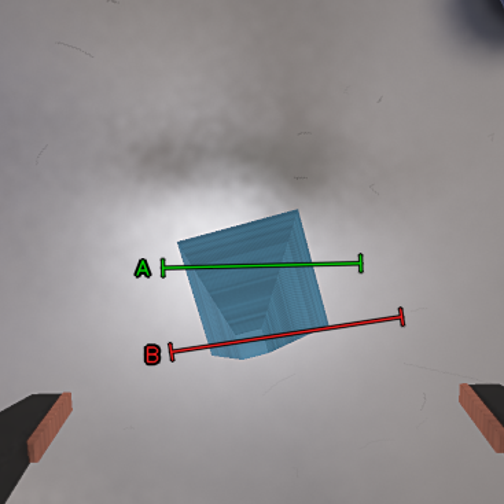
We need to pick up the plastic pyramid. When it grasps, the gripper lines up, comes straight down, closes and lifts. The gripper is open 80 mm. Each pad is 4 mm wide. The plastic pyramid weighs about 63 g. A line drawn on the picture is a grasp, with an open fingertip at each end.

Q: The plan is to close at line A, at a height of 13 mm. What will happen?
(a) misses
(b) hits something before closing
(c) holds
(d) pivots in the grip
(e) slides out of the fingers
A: c
